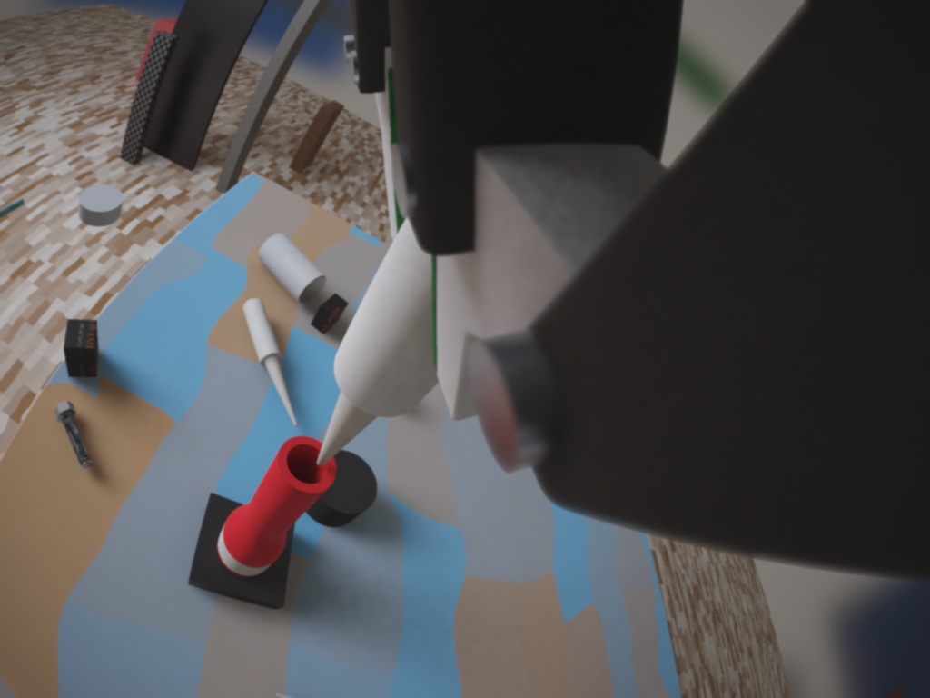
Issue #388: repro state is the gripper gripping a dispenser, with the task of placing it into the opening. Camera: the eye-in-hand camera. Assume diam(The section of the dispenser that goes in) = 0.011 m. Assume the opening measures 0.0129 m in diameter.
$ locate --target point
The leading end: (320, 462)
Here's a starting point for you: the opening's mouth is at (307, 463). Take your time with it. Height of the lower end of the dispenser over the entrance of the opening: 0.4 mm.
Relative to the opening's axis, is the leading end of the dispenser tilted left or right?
right
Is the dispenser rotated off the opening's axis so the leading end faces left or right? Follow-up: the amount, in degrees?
2° right
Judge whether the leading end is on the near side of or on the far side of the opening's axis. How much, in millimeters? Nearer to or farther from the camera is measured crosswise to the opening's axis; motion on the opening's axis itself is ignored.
2.9 mm to the far side
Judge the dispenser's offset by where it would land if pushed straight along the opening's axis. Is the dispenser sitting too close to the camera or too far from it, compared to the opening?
Too far
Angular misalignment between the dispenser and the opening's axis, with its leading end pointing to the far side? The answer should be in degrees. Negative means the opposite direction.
12
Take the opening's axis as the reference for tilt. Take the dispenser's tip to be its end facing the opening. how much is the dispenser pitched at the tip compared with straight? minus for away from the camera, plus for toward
-12°
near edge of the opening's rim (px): (295, 478)
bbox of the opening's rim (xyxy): [286, 443, 327, 483]
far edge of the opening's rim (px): (318, 449)
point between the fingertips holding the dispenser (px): (451, 301)
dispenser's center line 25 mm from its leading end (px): (339, 433)
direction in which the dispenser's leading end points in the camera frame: [-0.49, 0.52, 0.69]
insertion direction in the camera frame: [-0.59, 0.61, 0.52]
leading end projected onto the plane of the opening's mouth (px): (320, 463)
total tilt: 12°
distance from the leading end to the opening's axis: 4.1 mm
